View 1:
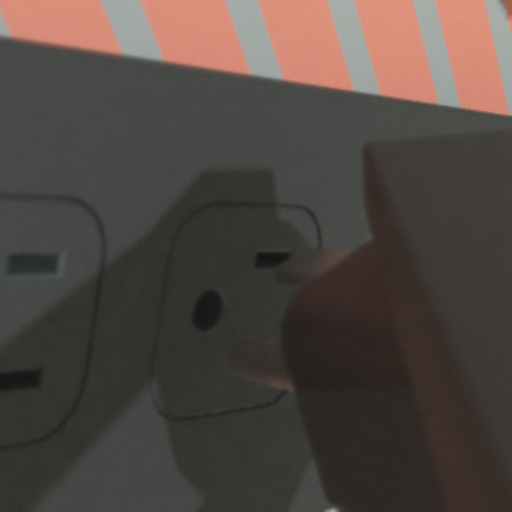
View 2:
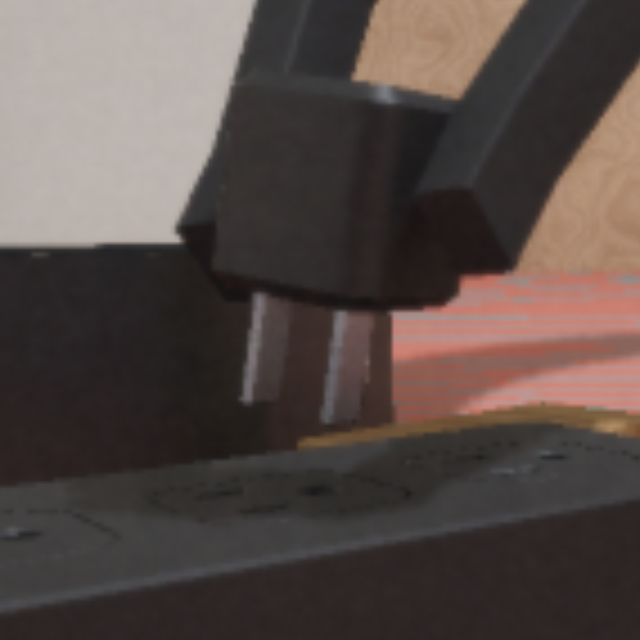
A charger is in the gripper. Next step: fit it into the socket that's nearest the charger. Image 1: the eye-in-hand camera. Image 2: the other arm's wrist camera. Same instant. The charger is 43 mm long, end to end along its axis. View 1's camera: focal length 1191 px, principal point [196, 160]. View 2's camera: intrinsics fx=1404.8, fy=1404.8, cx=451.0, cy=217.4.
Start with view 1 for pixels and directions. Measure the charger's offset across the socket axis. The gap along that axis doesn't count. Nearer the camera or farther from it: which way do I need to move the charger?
Farther from it.
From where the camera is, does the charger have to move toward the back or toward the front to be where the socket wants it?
back
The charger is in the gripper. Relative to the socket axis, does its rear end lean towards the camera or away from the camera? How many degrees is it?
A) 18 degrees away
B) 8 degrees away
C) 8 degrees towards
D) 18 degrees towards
C
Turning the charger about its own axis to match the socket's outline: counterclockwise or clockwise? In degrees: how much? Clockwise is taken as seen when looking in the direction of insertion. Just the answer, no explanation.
clockwise, 27 degrees
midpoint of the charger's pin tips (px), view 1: [274, 331]
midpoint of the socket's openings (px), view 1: [241, 309]
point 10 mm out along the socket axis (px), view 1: [301, 330]
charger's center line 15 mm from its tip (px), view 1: [372, 351]
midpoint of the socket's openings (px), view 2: [279, 495]
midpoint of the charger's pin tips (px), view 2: [321, 409]
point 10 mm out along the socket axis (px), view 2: [277, 419]
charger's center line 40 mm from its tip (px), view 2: [361, 111]
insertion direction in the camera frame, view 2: [0.02, 1.00, 0.00]
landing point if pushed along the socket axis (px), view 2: [323, 490]
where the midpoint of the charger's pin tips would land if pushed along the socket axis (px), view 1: [207, 308]
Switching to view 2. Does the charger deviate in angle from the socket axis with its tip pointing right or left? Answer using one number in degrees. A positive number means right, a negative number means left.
-9
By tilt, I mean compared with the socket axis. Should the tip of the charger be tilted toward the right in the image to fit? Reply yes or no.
yes
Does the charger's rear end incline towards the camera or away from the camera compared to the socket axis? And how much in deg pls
towards, 4 degrees
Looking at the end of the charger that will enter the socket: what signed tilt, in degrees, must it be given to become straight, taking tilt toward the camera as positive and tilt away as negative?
4°
